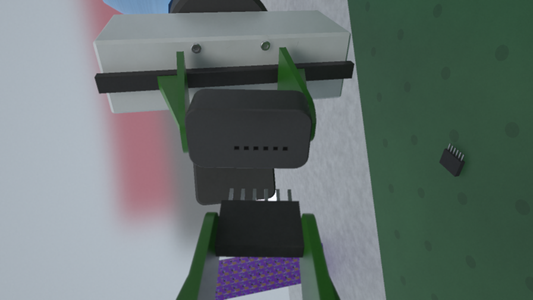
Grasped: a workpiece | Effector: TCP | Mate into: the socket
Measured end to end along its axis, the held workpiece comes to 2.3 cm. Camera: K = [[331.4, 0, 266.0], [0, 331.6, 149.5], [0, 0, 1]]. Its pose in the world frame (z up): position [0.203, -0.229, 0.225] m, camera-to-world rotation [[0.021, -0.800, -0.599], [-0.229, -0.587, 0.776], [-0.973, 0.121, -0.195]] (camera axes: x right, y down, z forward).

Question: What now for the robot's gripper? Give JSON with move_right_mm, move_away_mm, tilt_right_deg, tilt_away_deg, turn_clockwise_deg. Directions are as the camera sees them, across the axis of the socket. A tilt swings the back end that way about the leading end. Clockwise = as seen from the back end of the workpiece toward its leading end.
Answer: {"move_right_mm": 0.0, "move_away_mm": 0.0, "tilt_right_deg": 0, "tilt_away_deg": 0, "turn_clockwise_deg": 0}

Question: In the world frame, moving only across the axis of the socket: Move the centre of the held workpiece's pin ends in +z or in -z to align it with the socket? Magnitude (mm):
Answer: 0.0 mm

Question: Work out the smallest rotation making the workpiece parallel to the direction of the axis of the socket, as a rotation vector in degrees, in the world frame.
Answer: [0, 0, 0]

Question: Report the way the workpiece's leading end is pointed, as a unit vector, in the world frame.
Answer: [-0.04, 0.97, -0.23]

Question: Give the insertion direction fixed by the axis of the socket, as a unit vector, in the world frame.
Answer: [-0.04, 0.97, -0.23]

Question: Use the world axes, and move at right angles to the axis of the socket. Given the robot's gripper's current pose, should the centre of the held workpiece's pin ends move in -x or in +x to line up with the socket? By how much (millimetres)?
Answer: 0.0 mm
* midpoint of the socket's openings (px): [261, 148]
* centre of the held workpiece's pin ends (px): [260, 190]
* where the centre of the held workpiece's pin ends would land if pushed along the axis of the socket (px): [261, 148]
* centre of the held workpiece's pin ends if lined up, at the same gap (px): [260, 190]
